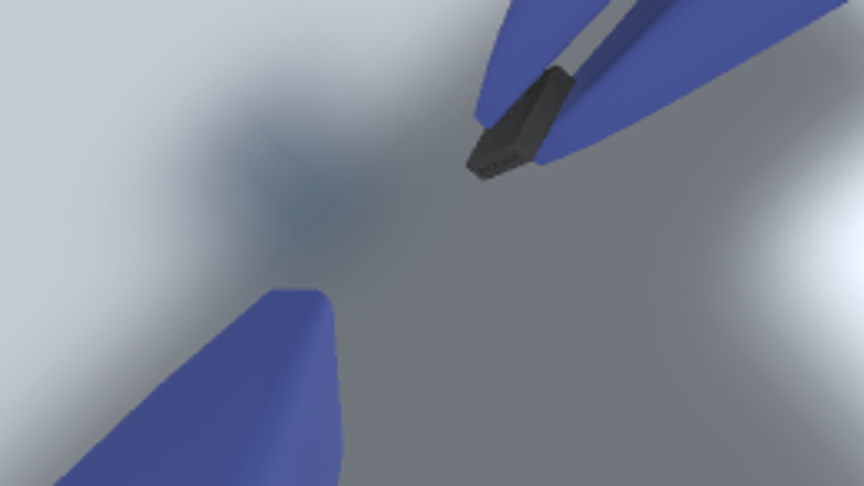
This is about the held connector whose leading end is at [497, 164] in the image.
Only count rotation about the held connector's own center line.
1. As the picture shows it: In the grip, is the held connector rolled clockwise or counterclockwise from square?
clockwise
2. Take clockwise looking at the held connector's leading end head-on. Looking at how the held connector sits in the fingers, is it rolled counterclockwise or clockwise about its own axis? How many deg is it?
clockwise, 7°
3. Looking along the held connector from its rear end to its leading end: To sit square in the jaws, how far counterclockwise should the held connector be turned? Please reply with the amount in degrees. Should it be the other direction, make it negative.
-7
